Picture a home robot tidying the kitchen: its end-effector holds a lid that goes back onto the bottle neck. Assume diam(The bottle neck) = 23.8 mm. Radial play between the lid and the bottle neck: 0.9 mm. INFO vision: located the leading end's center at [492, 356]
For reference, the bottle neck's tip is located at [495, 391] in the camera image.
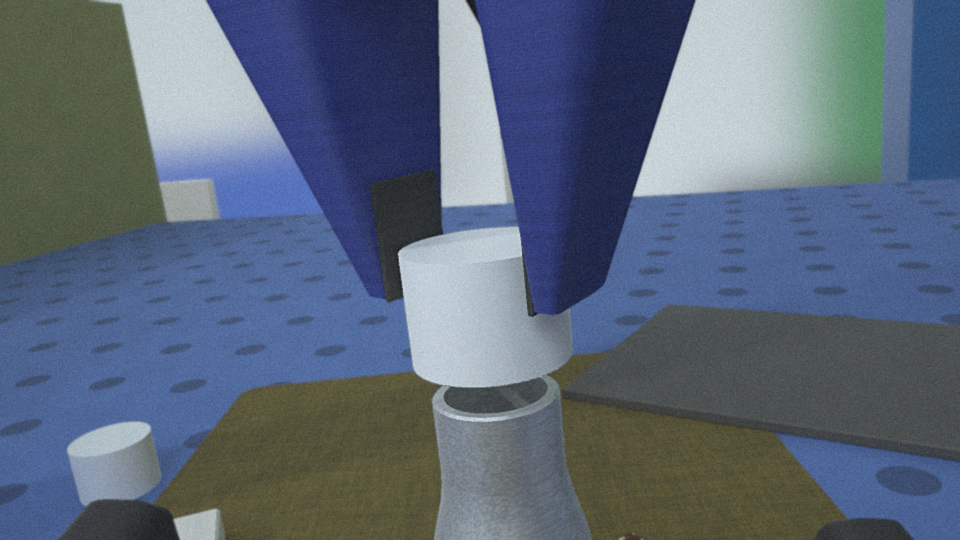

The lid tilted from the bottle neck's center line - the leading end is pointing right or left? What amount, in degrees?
left, 0.1°
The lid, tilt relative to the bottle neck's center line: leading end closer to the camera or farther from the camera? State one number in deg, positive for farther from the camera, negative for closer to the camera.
+0.1
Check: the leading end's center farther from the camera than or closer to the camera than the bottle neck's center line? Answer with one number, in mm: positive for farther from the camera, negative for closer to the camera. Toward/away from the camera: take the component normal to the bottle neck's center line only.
-0.1
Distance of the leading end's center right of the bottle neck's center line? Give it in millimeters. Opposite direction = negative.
+0.2
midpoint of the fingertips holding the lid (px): [483, 295]
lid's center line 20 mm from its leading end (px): [481, 251]
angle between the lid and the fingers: 0.1°
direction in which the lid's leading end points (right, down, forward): [0.10, 0.97, 0.24]
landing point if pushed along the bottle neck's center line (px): [496, 391]
